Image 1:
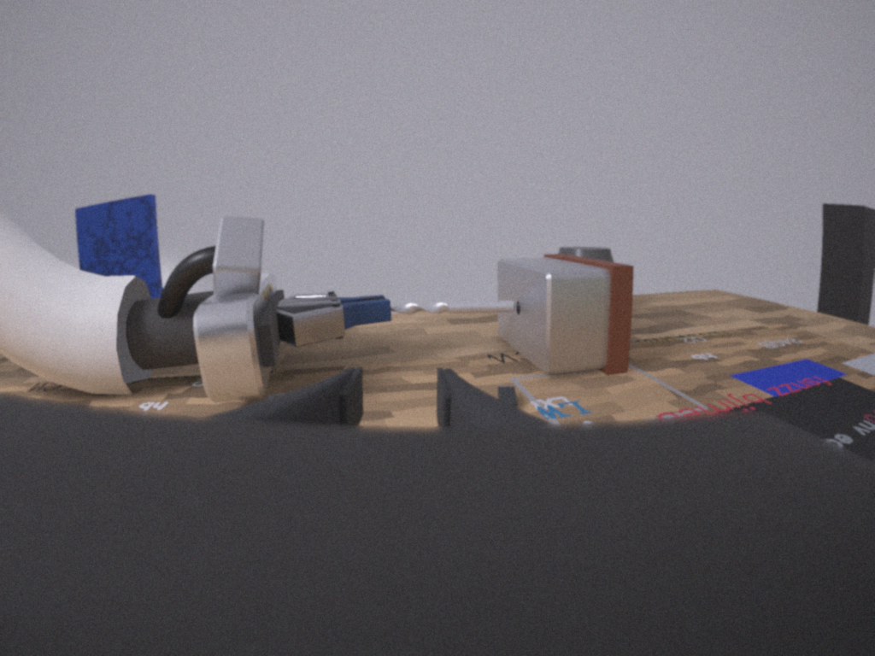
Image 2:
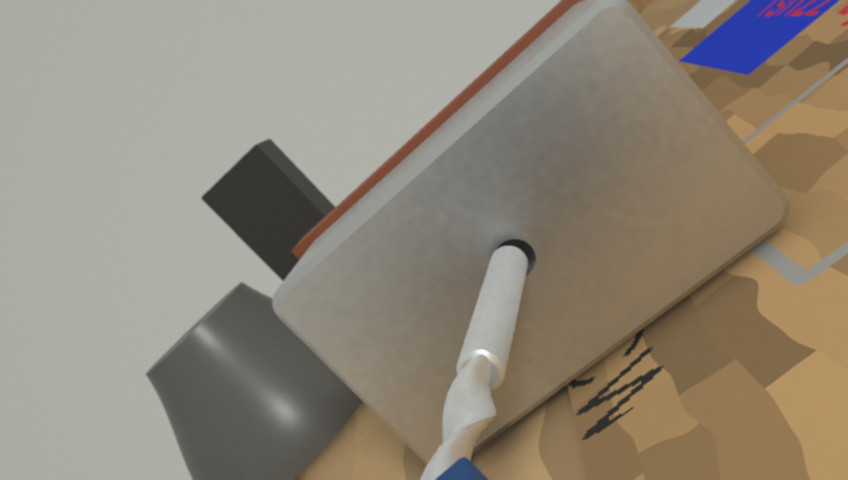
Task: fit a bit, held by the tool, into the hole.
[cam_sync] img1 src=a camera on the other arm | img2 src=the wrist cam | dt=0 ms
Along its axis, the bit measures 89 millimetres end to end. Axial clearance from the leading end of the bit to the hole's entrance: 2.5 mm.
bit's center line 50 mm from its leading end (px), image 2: (469, 413)
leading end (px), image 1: (514, 306)
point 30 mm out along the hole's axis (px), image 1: (470, 311)
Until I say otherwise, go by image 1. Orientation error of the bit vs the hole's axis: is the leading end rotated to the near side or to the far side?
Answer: near side
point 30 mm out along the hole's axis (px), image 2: (521, 317)
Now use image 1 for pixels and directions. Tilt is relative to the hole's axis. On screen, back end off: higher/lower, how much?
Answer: Higher, 2.6°
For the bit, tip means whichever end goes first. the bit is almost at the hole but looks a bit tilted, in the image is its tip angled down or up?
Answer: its tip is angled down.
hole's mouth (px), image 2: (514, 259)
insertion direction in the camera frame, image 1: [0.99, -0.07, 0.14]
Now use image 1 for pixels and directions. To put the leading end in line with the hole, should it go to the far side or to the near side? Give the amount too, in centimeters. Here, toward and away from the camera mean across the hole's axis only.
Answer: 0.0 cm
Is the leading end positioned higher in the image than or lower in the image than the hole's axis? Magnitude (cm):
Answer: higher, 0.1 cm
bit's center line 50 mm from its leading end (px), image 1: (431, 308)
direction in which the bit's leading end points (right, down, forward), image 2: [0.22, -0.40, 0.89]
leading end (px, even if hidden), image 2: (509, 261)
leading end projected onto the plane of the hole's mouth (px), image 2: (509, 257)
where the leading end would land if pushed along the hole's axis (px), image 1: (517, 306)
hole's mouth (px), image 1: (518, 308)
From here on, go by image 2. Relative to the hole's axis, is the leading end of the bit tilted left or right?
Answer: right
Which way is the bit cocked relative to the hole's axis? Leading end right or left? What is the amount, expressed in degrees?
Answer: right, 8.5 degrees
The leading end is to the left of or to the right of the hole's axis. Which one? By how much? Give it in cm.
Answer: left, 0.1 cm
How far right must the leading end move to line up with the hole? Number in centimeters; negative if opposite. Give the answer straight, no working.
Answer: +0.1
